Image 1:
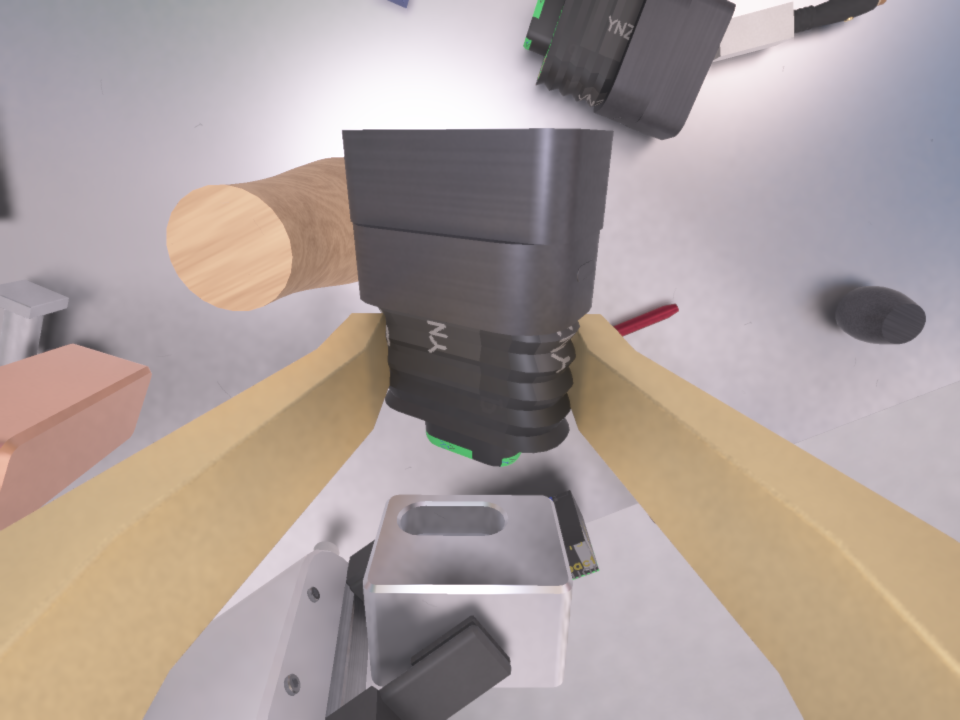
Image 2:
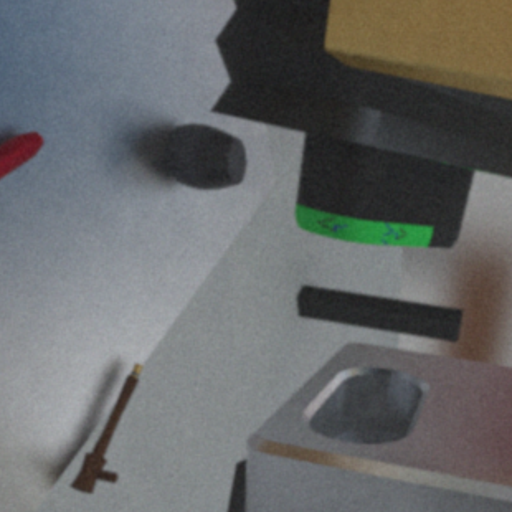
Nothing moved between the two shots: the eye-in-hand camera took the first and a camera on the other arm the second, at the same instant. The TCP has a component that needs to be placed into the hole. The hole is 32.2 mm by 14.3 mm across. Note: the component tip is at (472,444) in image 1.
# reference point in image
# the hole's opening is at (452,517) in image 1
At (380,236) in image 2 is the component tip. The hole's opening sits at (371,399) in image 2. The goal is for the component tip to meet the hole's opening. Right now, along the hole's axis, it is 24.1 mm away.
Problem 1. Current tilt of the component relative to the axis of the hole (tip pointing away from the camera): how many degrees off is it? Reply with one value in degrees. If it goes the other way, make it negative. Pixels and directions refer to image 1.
5

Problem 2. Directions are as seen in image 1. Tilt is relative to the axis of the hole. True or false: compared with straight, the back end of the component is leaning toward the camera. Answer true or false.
true

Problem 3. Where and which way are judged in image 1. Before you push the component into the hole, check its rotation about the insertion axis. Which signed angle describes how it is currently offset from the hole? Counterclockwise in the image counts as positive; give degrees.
-31°

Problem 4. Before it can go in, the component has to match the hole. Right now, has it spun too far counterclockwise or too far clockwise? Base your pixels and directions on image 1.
clockwise

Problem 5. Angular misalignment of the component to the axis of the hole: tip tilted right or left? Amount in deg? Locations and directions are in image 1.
0°

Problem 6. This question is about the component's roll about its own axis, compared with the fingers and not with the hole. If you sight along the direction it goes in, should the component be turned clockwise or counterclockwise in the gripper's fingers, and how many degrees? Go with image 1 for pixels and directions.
Counterclockwise, 31 degrees

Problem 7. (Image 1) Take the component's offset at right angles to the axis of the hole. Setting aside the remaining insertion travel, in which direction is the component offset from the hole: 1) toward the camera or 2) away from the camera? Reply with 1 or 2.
2

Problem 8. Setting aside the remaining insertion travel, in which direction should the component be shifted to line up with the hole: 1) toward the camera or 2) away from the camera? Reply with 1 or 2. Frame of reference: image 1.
1

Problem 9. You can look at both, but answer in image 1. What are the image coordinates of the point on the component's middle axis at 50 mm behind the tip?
(472,279)

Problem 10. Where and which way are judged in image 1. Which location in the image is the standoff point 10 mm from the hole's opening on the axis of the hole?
(452,489)

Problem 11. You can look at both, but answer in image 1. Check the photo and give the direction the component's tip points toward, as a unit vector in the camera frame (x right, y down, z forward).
[-0.01, 0.91, 0.41]

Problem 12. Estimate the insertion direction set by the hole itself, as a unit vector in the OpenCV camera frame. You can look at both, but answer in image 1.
[-0.01, 0.94, 0.33]

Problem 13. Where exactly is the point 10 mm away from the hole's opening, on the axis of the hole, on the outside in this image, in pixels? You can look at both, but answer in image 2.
(378,338)

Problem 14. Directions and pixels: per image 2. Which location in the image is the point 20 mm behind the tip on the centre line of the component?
(408,89)

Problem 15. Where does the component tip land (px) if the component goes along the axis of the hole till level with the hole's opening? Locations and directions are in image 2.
(365,385)

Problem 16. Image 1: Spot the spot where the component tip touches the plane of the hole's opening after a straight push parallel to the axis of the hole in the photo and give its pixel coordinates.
(472,512)
